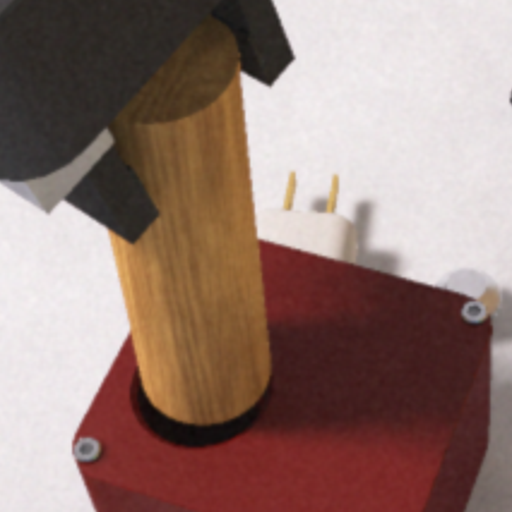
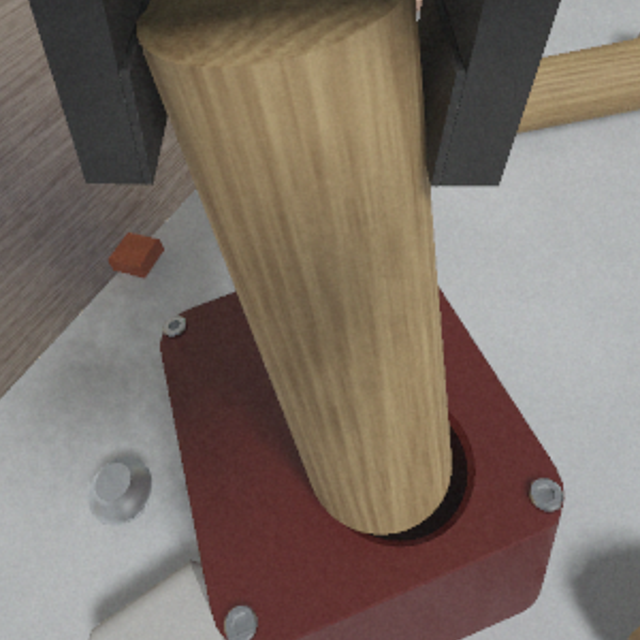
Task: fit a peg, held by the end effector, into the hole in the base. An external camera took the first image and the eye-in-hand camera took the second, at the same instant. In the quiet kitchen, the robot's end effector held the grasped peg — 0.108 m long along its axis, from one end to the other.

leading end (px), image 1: x=206, y=367
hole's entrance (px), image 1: x=201, y=386
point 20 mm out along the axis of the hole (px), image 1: x=190, y=340
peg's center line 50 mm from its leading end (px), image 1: x=185, y=244
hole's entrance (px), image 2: x=393, y=460
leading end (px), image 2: x=377, y=457
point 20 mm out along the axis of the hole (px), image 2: x=386, y=417
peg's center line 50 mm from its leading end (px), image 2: x=345, y=315
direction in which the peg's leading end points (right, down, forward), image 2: [0.21, 0.75, 0.63]
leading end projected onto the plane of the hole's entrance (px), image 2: x=379, y=464
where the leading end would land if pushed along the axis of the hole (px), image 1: x=208, y=376

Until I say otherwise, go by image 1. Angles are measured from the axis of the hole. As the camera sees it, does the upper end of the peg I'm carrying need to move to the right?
No

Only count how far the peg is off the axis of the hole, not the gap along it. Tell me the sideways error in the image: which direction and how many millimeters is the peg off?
Right, 2.1 mm

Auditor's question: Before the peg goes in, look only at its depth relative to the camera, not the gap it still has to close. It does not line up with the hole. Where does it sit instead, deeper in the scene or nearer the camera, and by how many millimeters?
Deeper in the scene, 2.5 mm

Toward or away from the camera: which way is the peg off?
Away from the camera

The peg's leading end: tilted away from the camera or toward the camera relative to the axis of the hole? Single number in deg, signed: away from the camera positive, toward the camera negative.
1.3

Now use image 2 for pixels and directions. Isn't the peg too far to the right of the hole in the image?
No

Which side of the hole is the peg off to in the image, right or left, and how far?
Left, 3.2 mm
